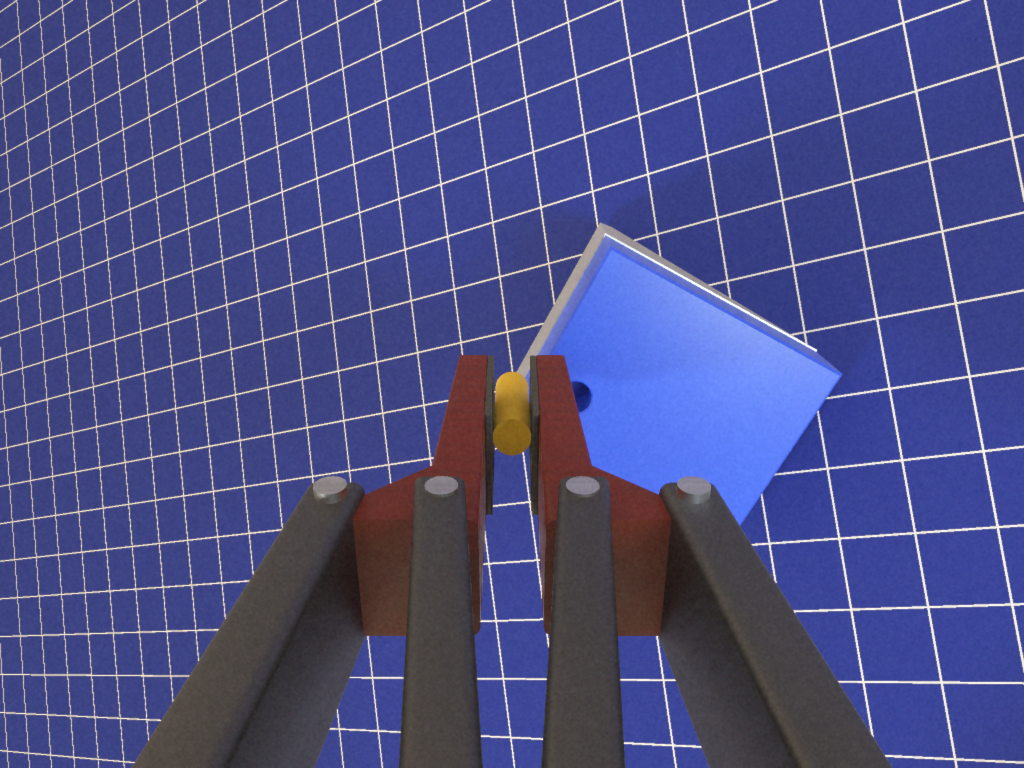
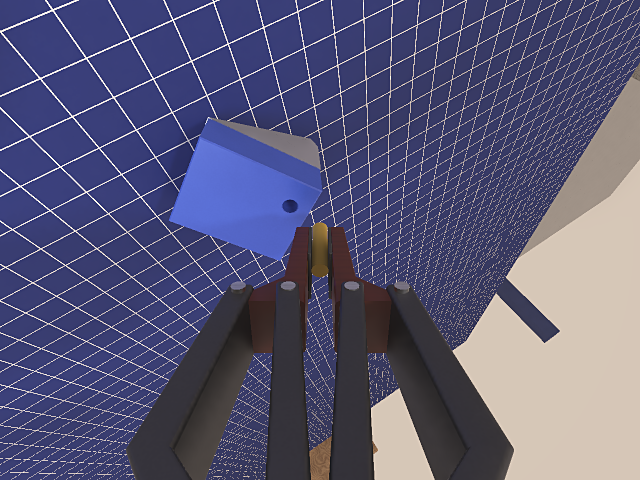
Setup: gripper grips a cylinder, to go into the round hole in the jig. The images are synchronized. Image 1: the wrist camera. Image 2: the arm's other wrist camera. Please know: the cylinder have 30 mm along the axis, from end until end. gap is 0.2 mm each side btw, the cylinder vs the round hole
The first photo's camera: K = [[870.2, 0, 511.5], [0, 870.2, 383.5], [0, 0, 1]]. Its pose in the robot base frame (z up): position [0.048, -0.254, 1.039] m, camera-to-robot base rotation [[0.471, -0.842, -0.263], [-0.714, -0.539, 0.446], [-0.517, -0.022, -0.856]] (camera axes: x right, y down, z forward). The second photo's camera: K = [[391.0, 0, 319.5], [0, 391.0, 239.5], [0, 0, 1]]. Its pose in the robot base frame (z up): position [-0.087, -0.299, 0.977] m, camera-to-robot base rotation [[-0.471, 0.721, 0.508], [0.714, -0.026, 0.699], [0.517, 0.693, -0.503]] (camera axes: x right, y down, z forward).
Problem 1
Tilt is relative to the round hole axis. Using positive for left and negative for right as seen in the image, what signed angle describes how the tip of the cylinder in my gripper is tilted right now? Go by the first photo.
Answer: 3°
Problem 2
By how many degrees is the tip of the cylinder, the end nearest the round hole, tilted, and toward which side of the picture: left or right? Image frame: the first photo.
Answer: 3° to the left
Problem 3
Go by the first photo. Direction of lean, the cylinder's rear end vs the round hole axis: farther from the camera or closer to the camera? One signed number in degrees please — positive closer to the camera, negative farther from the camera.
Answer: -1
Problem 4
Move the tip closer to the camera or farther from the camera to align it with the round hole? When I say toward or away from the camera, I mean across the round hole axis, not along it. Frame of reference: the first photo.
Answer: Farther
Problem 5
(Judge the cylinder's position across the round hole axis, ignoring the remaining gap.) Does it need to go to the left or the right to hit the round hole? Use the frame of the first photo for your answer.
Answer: right
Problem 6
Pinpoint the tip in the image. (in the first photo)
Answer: (511, 387)
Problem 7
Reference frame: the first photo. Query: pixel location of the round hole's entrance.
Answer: (575, 397)
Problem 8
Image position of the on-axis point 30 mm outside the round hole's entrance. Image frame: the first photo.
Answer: (577, 443)
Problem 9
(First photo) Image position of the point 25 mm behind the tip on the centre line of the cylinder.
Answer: (511, 428)
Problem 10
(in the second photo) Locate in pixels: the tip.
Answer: (320, 228)
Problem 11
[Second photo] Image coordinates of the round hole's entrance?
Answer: (290, 206)
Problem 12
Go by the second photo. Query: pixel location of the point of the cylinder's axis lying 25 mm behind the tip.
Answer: (320, 263)
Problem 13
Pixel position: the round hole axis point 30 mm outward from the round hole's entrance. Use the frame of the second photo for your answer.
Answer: (289, 245)
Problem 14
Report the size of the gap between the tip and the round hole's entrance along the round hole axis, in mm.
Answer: 11.0 mm
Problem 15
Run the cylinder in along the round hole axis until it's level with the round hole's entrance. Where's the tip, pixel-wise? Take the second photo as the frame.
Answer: (318, 215)
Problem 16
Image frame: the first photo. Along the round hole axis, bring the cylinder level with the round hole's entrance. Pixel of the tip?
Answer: (514, 373)
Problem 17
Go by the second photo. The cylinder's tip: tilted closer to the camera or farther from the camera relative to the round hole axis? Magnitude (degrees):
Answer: Farther, 1°
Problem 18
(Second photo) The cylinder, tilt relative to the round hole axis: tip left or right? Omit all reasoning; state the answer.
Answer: Right
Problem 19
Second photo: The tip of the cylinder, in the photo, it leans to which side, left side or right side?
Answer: right
